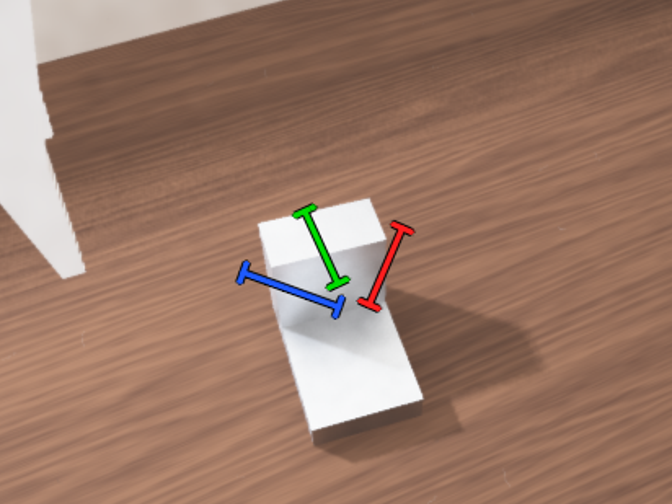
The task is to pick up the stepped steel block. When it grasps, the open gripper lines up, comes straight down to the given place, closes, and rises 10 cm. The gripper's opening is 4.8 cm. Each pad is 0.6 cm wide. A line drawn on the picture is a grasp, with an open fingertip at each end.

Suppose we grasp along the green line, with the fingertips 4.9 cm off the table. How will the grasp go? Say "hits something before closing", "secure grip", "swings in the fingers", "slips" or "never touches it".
secure grip
